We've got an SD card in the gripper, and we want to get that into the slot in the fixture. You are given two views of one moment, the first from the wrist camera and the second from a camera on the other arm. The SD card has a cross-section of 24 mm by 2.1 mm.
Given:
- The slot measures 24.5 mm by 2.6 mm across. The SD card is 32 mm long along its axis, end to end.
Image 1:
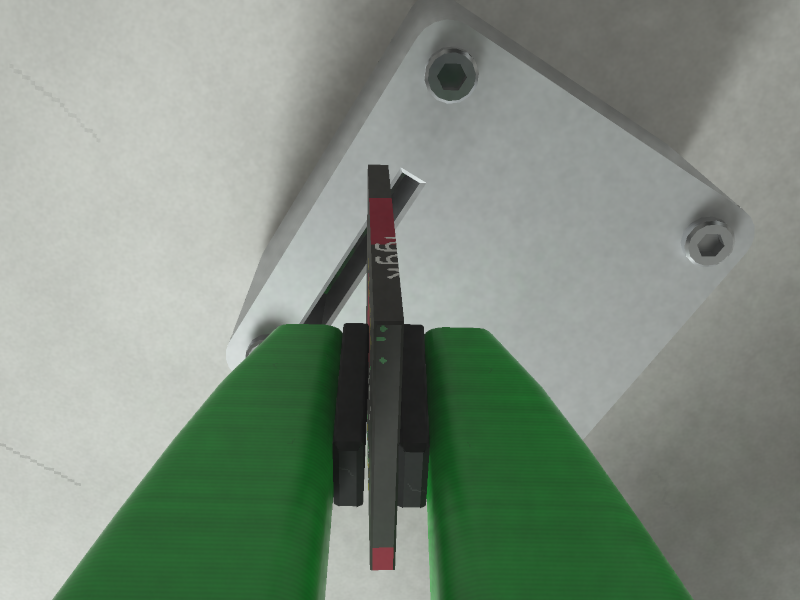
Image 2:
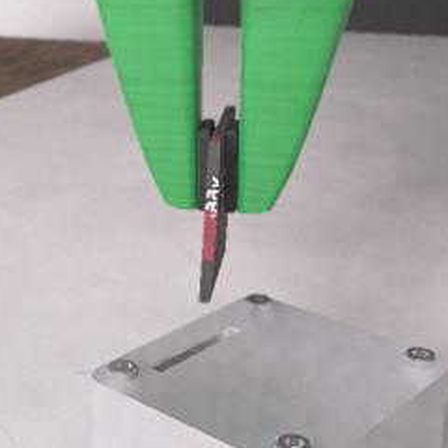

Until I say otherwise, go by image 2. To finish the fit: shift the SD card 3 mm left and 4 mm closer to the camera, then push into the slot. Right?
Not yet. Swing the SD card's rear end 4.0° farther from the camera, pivoting on its leading end. Twist it 30.8° clockwise, as seen from its rear end. Then make that move, and guide it straight in.
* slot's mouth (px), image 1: [359, 257]
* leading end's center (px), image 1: [376, 268]
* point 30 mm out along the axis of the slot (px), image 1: [347, 378]
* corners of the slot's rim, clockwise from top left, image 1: [402, 173], [420, 184], [319, 334], [302, 325]
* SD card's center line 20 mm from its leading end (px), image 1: [381, 370]
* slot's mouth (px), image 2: [196, 347]
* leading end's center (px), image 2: [212, 276]
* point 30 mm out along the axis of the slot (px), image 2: [199, 206]
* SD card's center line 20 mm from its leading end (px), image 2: [219, 182]
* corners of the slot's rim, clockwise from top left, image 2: [150, 366], [228, 326], [237, 330], [160, 370]
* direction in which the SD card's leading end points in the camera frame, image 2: [-0.02, 0.91, 0.42]
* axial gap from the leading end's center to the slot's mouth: 14 mm
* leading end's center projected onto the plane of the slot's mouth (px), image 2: [210, 338]
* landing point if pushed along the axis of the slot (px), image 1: [378, 224]
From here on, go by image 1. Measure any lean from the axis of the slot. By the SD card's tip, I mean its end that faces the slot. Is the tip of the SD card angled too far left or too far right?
Too far left
